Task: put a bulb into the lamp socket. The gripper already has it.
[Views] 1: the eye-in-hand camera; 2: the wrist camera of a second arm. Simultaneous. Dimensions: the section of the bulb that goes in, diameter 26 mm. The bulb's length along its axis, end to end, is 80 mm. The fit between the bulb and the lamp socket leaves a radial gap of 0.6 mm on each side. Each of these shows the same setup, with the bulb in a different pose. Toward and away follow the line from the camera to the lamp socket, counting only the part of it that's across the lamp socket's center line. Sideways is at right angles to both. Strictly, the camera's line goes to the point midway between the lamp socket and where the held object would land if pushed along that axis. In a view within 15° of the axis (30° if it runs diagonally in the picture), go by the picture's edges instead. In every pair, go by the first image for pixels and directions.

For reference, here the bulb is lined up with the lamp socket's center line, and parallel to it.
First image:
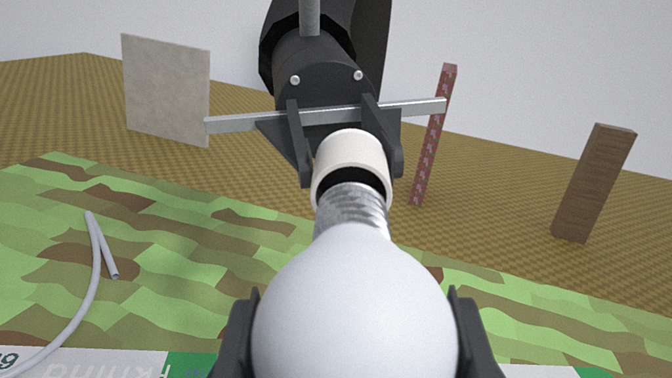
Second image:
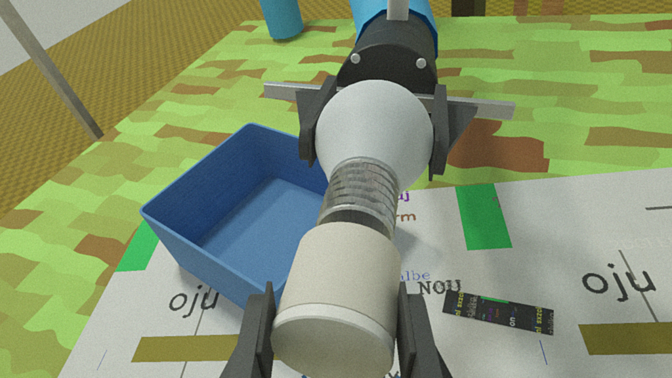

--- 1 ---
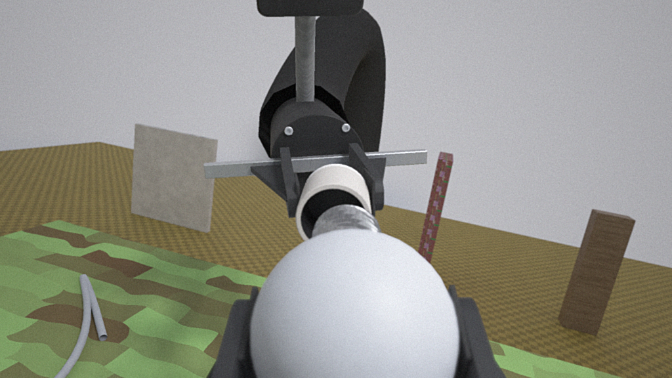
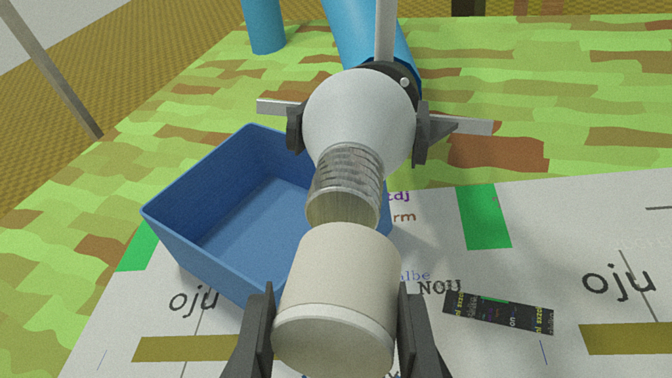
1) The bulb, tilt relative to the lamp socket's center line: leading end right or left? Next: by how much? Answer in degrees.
left, 2°

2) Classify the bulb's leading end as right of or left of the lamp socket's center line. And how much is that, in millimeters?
right, 5 mm
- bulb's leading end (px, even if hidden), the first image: [346, 235]
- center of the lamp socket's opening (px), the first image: [333, 220]
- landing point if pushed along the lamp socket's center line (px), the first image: [346, 218]

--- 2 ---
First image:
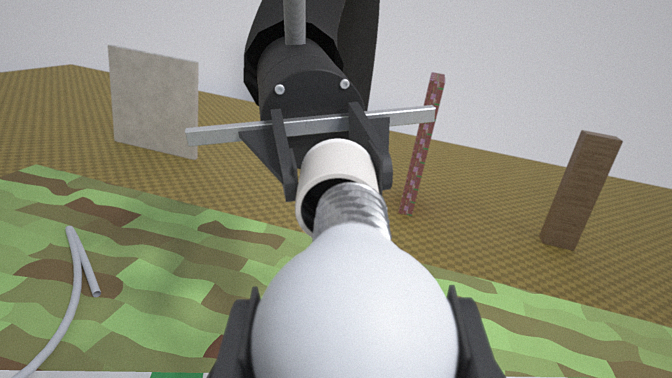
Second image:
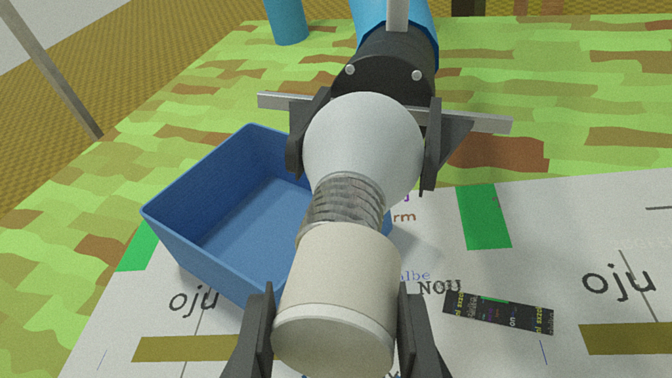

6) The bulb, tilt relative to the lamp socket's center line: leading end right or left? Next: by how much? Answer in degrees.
right, 2°

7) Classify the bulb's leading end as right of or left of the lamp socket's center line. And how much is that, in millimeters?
right, 5 mm
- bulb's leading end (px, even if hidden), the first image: [351, 211]
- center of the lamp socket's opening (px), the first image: [338, 211]
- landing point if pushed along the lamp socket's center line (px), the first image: [351, 210]

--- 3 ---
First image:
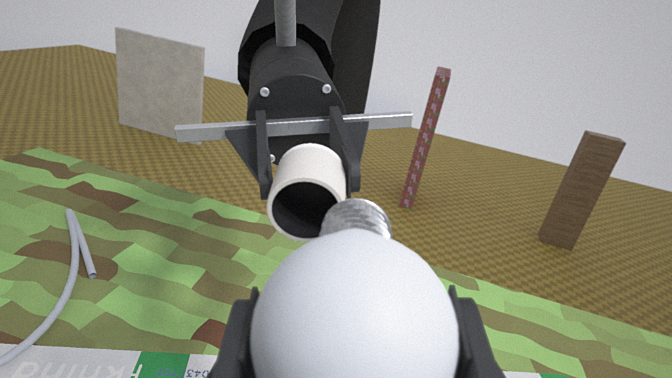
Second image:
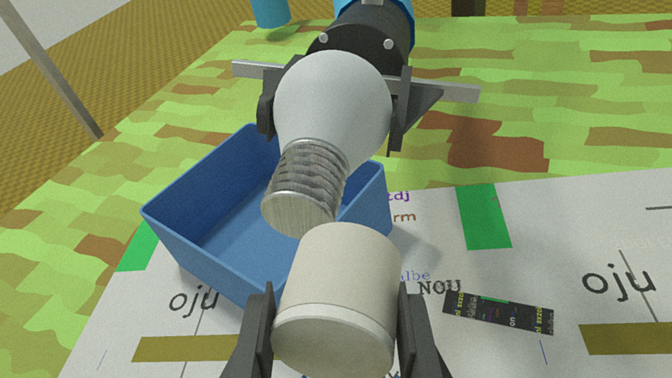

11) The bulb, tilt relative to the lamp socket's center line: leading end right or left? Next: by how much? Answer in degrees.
right, 2°

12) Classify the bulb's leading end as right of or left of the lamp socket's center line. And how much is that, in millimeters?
right, 20 mm
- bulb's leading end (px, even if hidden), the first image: [355, 228]
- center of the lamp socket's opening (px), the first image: [305, 211]
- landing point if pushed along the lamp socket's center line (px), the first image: [355, 209]

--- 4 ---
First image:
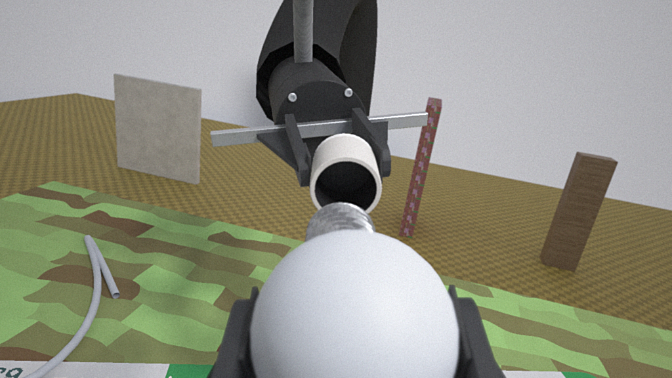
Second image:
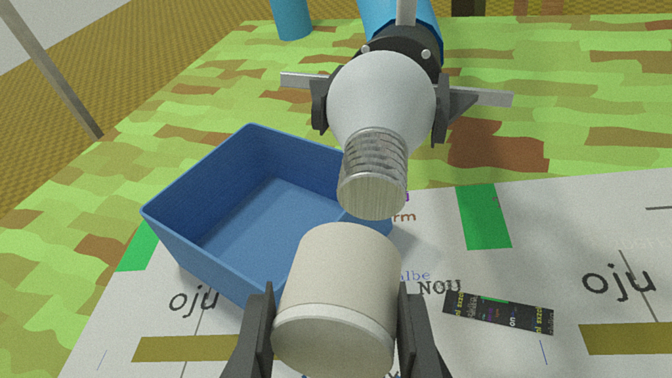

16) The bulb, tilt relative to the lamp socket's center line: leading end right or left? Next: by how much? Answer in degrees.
left, 3°

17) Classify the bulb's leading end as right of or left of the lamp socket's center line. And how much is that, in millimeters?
left, 3 mm
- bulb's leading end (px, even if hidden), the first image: [340, 233]
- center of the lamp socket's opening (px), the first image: [345, 190]
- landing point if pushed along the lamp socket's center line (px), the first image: [338, 196]

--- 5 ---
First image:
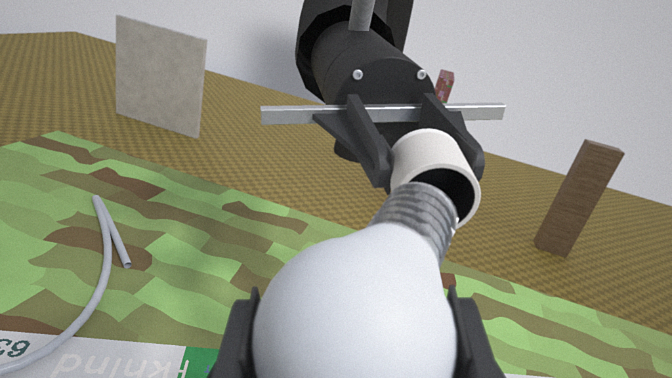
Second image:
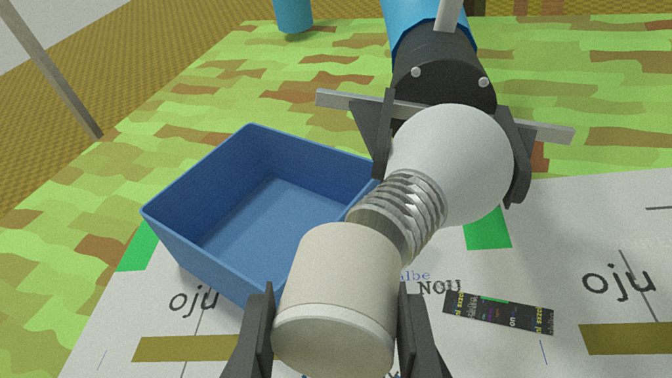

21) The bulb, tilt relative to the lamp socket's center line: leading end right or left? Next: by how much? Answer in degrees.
right, 25°

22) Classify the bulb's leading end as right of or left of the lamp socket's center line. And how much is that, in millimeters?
left, 6 mm
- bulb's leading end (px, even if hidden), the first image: [421, 212]
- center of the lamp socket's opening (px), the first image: [437, 200]
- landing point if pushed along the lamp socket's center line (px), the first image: [417, 199]
